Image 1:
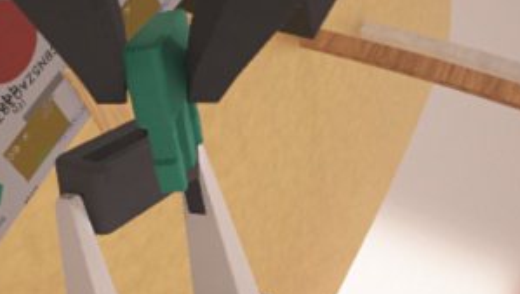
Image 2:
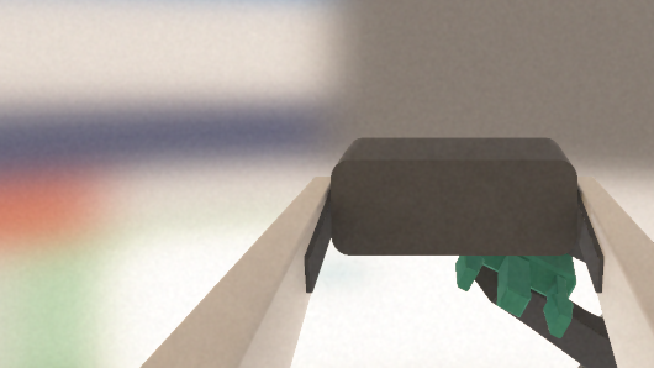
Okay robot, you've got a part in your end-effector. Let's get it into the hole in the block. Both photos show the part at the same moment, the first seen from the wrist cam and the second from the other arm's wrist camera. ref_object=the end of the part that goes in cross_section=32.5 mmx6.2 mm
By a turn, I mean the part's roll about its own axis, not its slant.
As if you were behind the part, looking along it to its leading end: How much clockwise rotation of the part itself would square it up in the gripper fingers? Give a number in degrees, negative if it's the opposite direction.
-13
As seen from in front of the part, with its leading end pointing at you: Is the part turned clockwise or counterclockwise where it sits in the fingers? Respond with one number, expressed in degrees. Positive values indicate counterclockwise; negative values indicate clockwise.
13
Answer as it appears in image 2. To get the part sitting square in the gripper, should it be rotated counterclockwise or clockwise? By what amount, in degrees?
Clockwise, 13°
